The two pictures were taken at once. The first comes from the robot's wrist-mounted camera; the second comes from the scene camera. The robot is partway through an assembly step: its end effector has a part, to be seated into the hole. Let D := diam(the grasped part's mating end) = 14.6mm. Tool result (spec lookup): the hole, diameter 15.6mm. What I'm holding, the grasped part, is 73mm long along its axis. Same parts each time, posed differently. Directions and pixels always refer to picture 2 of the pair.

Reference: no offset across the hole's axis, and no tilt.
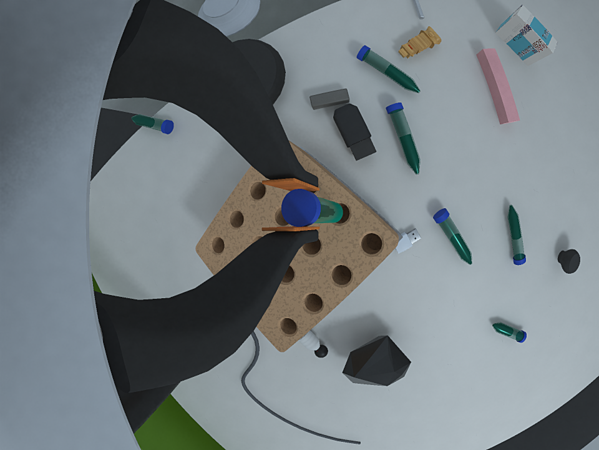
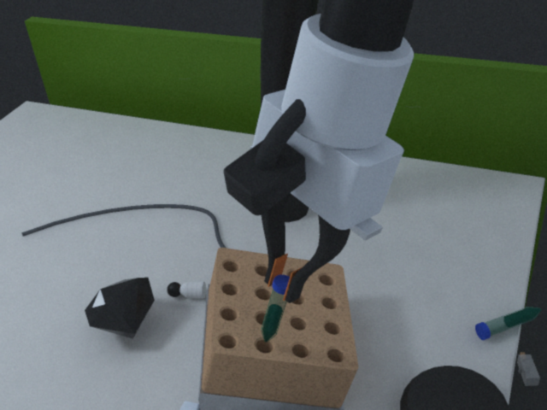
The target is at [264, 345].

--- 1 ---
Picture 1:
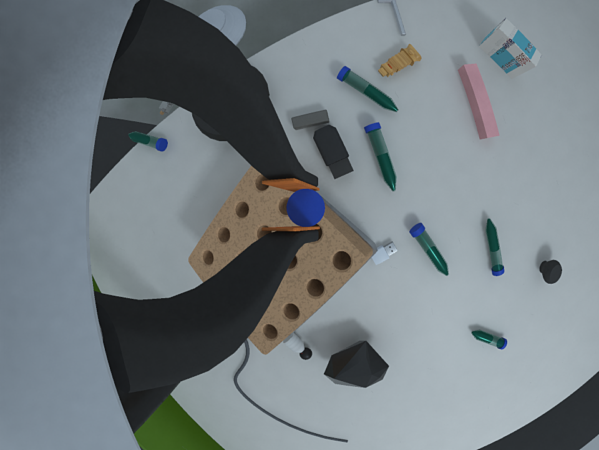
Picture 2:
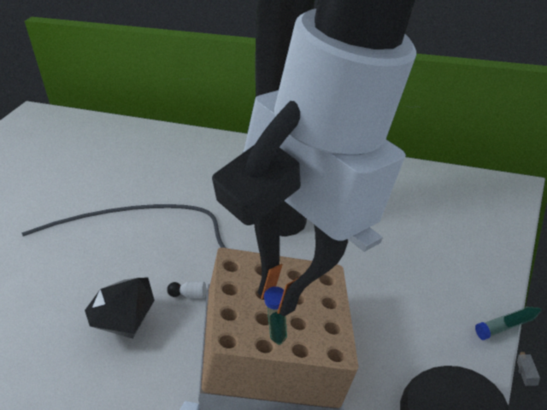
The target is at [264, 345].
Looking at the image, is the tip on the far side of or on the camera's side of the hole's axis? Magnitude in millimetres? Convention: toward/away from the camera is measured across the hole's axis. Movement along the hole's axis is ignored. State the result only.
camera's side, 13.4 mm

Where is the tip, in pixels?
[279, 343]

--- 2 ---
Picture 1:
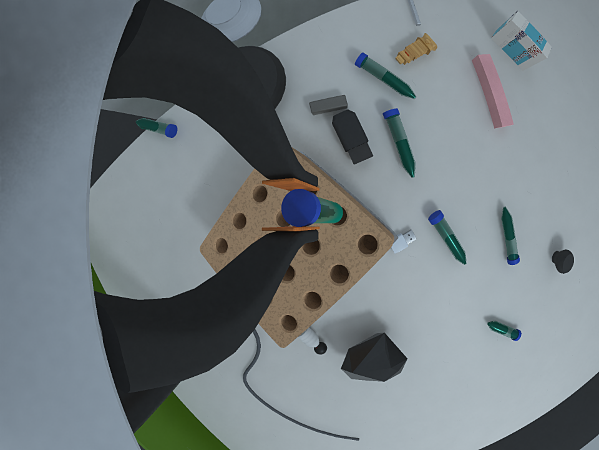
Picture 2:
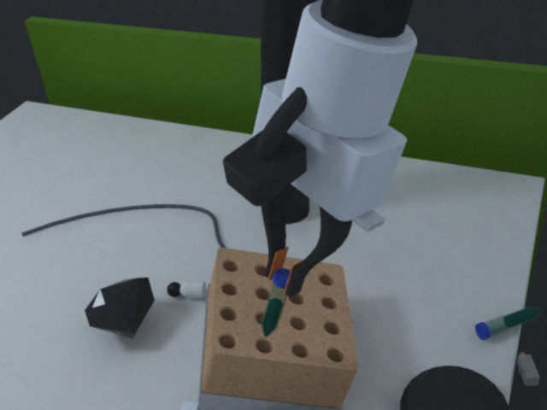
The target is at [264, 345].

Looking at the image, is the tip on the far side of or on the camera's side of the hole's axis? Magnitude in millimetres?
camera's side, 4.2 mm

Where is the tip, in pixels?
[266, 335]
